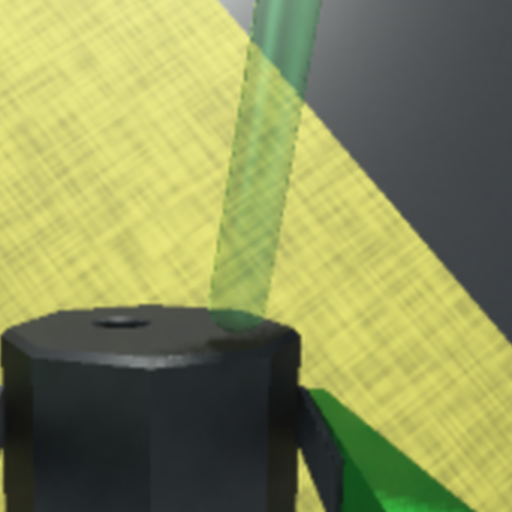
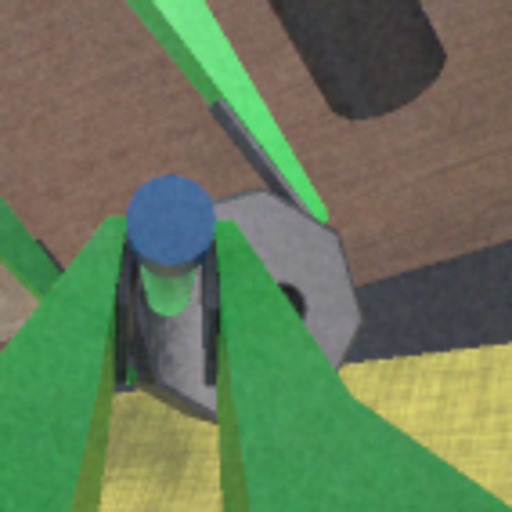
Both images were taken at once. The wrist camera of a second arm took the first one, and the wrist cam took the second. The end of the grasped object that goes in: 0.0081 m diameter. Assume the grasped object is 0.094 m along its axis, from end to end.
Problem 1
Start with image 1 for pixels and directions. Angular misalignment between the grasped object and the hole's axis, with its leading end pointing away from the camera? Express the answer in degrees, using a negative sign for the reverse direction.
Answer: 11
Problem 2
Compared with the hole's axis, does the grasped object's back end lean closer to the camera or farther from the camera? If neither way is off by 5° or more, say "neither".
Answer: closer
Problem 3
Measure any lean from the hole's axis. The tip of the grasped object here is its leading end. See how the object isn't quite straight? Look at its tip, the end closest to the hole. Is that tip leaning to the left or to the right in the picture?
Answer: Left
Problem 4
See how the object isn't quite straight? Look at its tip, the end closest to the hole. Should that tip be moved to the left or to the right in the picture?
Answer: Right
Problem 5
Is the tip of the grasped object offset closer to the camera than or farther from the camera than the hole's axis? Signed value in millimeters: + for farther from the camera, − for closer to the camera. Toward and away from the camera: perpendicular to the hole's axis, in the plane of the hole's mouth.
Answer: -15.6
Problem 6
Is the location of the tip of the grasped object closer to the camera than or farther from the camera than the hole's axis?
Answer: closer
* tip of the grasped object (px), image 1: [232, 330]
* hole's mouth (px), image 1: [121, 322]
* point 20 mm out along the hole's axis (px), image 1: [120, 194]
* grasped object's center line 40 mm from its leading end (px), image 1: [281, 42]
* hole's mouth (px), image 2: [282, 308]
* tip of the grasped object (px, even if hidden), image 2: [168, 294]
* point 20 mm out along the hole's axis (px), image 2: [318, 307]
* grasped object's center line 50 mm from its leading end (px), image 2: [169, 264]
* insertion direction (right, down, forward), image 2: [-0.23, 0.13, 0.96]
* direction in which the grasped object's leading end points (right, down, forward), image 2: [-0.02, 0.20, 0.98]
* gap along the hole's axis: 1.8 mm
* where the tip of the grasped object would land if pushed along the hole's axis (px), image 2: [165, 294]
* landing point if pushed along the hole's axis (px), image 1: [232, 342]
